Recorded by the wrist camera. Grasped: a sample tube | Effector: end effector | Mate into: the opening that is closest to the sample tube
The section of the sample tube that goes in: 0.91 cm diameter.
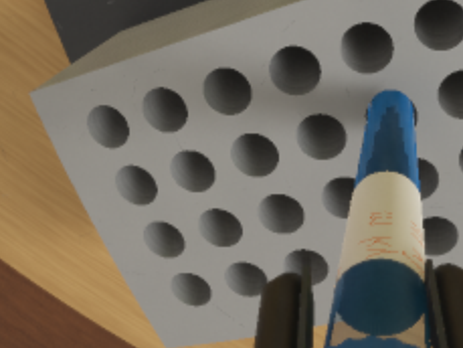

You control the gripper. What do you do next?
Tilt the sample tube's rear end 8° away from the camera, pivoting on its tip. Move the sample tube 1.8 mm away from the camera. Then push it straight in.
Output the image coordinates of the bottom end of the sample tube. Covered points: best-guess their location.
[390, 110]
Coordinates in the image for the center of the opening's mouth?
[391, 116]
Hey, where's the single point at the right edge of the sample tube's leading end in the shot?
[410, 111]
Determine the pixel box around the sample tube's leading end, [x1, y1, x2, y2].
[370, 90, 410, 129]
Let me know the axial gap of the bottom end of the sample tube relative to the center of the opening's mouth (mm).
0.7
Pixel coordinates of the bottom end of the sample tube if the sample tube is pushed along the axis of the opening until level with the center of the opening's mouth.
[390, 108]
